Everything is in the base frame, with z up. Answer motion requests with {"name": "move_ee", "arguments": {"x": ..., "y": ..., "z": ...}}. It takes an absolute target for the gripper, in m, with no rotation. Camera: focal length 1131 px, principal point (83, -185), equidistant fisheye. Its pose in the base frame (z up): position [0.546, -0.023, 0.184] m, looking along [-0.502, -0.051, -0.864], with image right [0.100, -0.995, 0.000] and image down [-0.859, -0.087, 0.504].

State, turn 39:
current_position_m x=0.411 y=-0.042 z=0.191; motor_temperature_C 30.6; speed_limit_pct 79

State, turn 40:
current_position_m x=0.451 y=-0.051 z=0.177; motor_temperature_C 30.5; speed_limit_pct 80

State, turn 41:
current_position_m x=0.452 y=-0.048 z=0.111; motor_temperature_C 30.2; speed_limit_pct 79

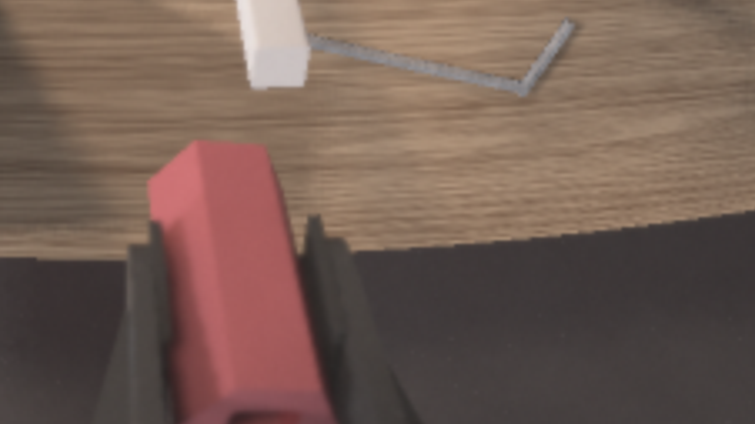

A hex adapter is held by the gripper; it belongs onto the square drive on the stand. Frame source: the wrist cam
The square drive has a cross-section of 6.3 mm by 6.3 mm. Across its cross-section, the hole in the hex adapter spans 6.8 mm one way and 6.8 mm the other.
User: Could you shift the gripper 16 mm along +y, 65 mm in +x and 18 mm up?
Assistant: {"name": "move_ee", "arguments": {"x": 0.517, "y": -0.032, "z": 0.129}}
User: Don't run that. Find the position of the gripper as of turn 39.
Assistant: x=0.411 y=-0.042 z=0.191
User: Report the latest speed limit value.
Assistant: 79%
